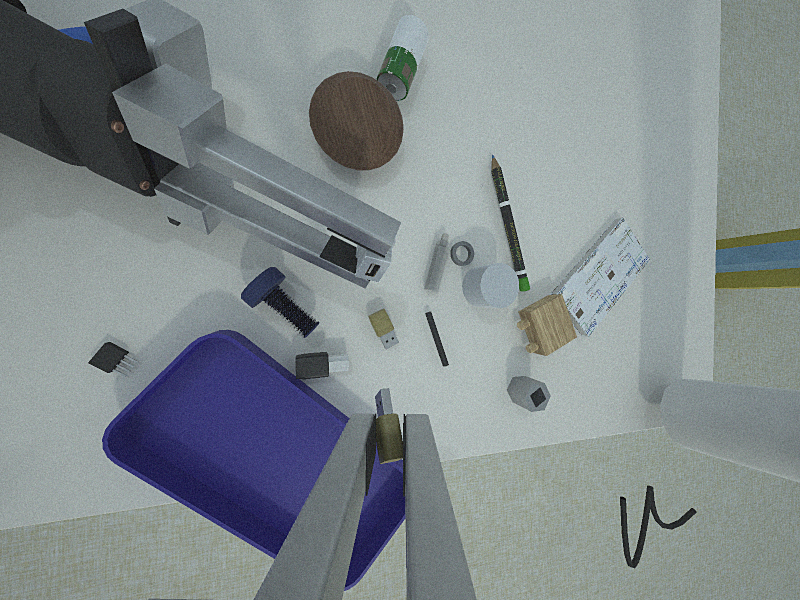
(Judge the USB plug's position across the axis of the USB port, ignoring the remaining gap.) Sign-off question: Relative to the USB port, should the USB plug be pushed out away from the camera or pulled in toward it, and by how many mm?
In toward the camera, 8.5 mm
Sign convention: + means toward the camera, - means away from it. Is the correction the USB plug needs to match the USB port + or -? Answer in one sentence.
The correction is +.
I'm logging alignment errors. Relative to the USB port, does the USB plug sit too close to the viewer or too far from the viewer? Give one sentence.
It sits too far from the viewer.
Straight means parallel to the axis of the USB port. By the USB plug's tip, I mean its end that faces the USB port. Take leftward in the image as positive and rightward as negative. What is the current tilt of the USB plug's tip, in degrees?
12°
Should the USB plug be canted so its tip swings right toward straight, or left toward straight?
Right
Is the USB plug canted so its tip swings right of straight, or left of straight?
Left
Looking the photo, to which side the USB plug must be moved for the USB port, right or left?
Left
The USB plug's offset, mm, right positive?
10.4 mm
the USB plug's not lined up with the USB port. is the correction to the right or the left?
to the left
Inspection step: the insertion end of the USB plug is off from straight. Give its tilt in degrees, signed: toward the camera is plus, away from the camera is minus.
-5°
